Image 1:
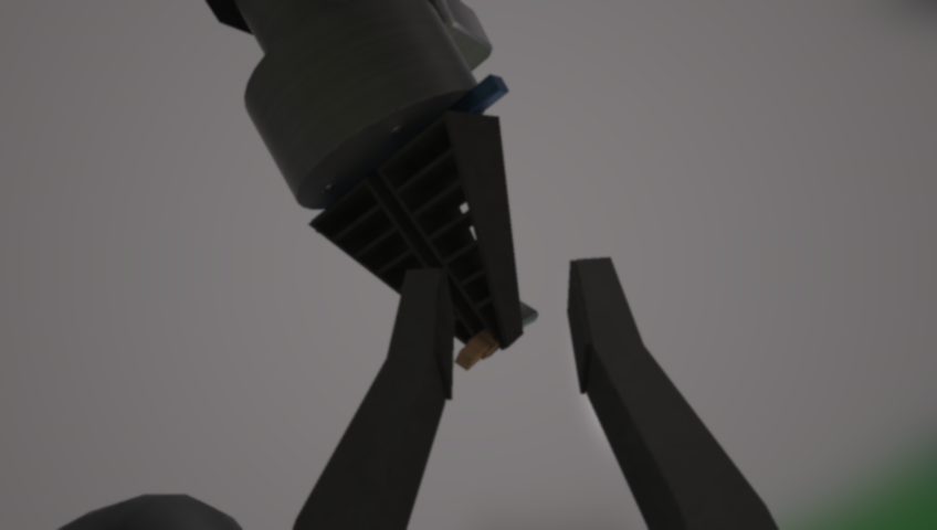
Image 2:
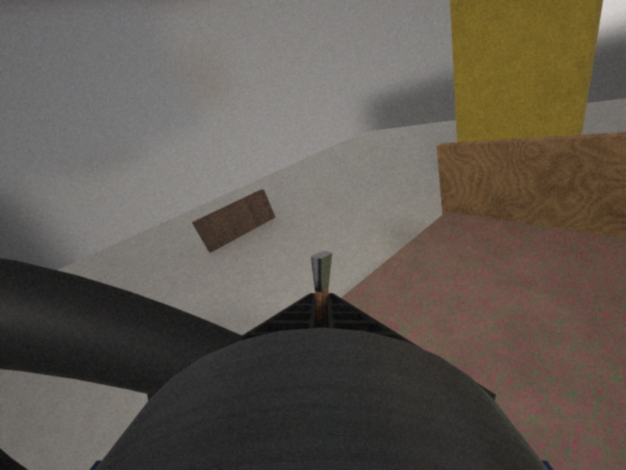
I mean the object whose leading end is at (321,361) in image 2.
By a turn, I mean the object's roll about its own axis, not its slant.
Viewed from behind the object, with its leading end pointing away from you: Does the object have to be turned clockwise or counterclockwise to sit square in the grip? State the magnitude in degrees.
32 deg counterclockwise
